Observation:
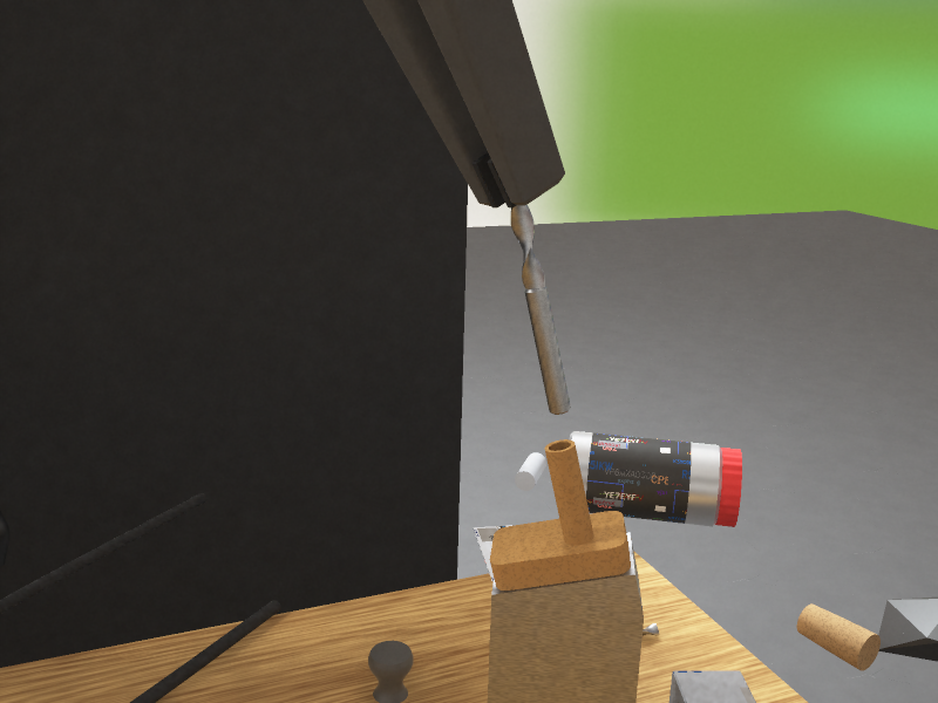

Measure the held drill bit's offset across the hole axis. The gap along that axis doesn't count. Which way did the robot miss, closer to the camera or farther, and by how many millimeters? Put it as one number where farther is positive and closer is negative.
-10.3 mm
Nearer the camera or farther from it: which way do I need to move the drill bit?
Farther from it.
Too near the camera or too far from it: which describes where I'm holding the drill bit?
Too near the camera.
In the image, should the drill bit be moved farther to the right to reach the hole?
No
